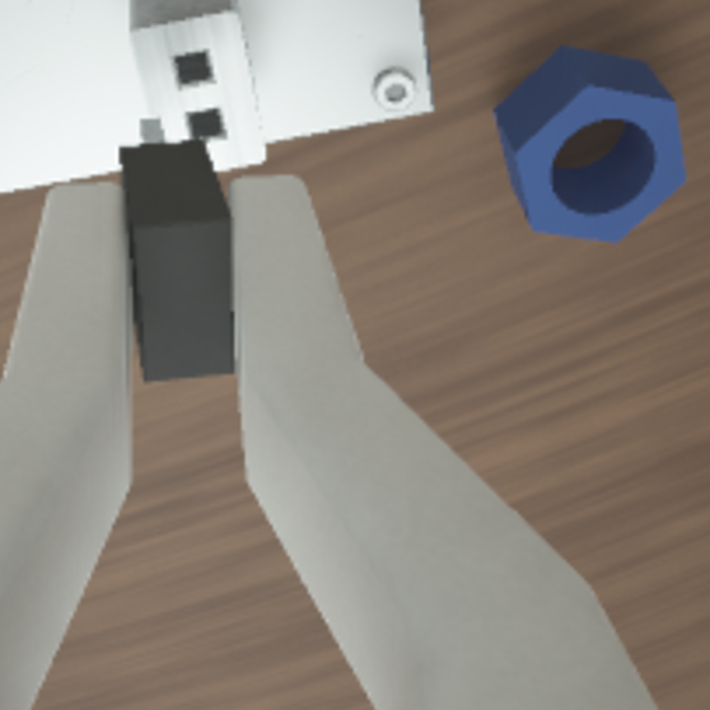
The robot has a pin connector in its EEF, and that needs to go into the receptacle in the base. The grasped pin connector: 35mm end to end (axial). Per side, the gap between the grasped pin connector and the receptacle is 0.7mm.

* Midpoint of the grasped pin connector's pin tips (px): (152, 159)
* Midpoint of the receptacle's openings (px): (199, 98)
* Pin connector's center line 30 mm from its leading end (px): (181, 281)
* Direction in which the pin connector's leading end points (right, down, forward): [-0.13, -0.39, 0.91]
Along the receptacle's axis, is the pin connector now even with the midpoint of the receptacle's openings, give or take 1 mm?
No
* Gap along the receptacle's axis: 7.9 mm
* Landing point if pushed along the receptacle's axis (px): (151, 126)
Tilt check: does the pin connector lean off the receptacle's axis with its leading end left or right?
Left
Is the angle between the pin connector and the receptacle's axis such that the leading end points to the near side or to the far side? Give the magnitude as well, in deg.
Far side, 8°
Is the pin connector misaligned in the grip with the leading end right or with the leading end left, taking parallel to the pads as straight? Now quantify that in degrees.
Left, 5°
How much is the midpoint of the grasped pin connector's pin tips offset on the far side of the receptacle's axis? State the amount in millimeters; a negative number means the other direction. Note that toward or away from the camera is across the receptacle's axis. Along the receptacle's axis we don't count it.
3.7
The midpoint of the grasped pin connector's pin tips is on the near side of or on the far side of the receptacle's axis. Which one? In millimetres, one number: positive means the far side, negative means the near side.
3.7
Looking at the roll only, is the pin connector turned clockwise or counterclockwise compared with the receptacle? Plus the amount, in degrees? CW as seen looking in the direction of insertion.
Clockwise, 10°
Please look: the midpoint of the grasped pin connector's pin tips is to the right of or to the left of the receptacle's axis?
Left
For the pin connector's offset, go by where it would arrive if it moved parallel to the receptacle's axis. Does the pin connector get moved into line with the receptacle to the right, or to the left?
right
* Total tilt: 9°
